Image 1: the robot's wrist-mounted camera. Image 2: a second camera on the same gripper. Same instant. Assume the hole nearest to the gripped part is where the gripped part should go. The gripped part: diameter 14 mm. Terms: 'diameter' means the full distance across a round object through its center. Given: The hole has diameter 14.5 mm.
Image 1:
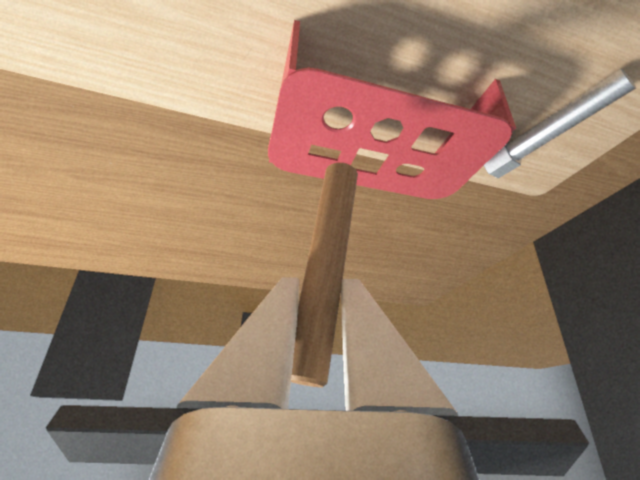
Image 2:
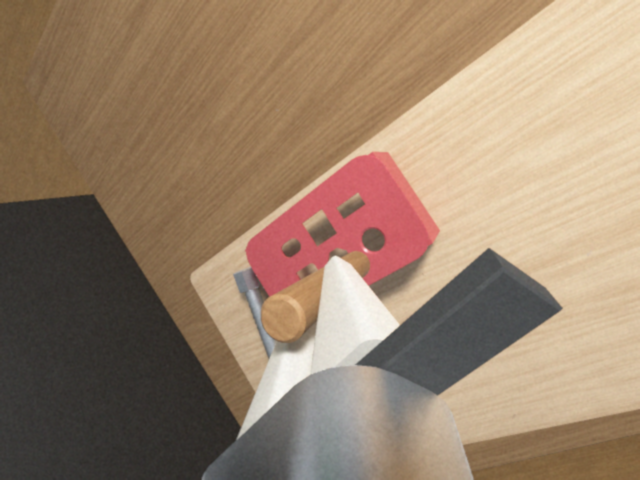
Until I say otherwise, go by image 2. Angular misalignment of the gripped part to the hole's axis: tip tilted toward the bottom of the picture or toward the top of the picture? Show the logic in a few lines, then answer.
Tip at [357, 264]
50 mm back along its center line: [324, 288]
If it were straight, that would be at [313, 301]
The difference has a component of 14.1 px toward the top of the picture
At about 2.49 px/mm, that's 14.1 / 2.49 = 5.7 mm
Its rear end leans asin(5.7 / 50) = 7° that way, so its tip points toward the bottom of the picture
=> Down
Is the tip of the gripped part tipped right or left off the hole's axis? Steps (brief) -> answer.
Tip at [357, 264]
50 mm back along its center line: [324, 288]
If it were straight, that would be at [313, 301]
The difference has a component of 10.1 px right
At about 2.45 px/mm, that's 10.1 / 2.45 = 4.1 mm
Its rear end leans asin(4.1 / 50) = 5° that way, so its tip points left
=> Left
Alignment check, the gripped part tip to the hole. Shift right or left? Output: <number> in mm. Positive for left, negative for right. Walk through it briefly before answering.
Tip at [357, 264], hole at [372, 240]
Gap along the axis ≈ 36.7 mm
Pushed straight in, it lands at [377, 247]
Its miss has a component of 4.8 px right
Scale that way ≈ 1.63 px/mm
Offset = 4.8 / 1.63 = 2.9 mm
=> +2.9
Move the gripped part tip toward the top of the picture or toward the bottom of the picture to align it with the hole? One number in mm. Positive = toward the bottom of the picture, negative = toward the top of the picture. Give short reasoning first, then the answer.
Tip at [357, 264], hole at [372, 240]
Gap along the axis ≈ 36.7 mm
Pushed straight in, it lands at [377, 247]
Its miss has a component of 6.3 px toward the bottom of the picture
Scale that way ≈ 1.61 px/mm
Offset = 6.3 / 1.61 = 3.9 mm
=> -3.9
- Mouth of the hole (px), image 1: [338, 119]
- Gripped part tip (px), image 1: [342, 171]
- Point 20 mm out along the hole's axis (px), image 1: [338, 150]
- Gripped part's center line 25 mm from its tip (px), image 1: [333, 220]
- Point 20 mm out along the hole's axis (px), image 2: [362, 248]
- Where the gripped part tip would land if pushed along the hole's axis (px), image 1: [341, 112]
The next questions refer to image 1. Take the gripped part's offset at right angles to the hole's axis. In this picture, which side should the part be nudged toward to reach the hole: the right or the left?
It should be nudged toward the left.
